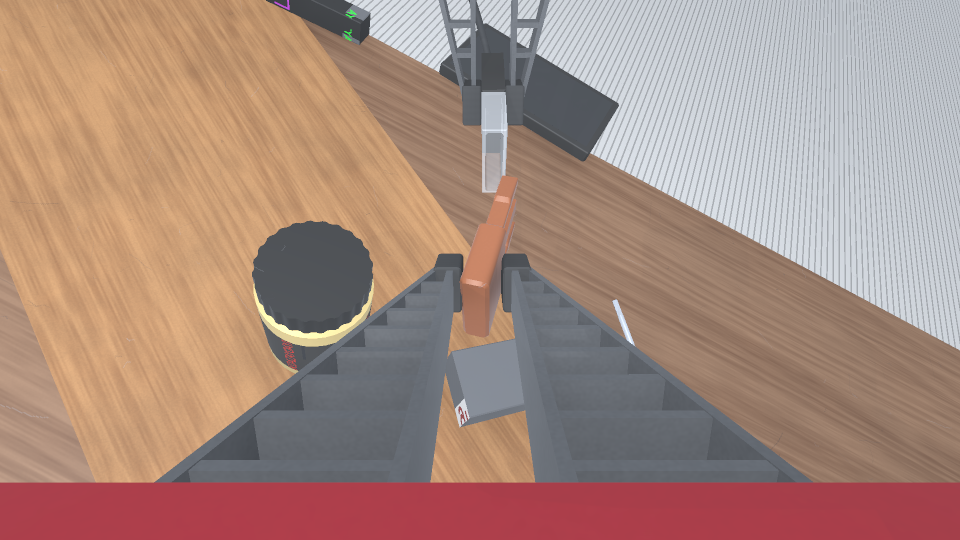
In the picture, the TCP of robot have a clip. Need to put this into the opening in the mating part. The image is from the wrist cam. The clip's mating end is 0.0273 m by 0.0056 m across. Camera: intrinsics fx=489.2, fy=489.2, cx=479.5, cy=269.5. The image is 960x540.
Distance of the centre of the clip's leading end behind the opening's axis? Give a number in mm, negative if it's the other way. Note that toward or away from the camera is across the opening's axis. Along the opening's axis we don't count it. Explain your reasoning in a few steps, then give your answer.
Leading end at (508, 202), opening at (493, 163)
Gap along the axis ≈ 25.7 mm
Pushed straight in, it lands at (506, 155)
Its miss has a component of 8.0 px toward the viewer
Scale that way ≈ 2.05 px/mm
Offset = 8.0 / 2.05 = 3.9 mm
Final answer: -3.9
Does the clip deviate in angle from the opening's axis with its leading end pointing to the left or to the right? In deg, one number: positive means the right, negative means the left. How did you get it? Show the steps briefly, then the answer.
Leading end at (508, 202)
30 mm back along its center line: (487, 269)
If it were straight, that would be at (512, 269)
The difference has a component of 24.2 px to the left
At about 3.18 px/mm, that's 24.2 / 3.18 = 7.6 mm
Its tail end leans asin(7.6 / 30) = 15° that way, so its leading end points to the right
Final answer: 15
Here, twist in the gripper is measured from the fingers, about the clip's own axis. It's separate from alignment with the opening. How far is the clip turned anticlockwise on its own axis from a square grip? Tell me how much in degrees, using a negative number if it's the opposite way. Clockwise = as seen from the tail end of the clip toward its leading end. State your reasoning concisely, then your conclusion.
Across its leading end, its midline runs from (500, 200) to (516, 203)
Square in the fingers, that would run from (500, 200) to (516, 203)
So it's rolled about 0°
Final answer: 0
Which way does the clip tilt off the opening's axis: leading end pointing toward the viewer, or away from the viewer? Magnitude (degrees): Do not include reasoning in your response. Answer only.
2° toward
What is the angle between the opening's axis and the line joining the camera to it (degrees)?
40
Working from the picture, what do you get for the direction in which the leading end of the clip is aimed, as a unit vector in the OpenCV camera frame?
[0.25, -0.79, 0.56]
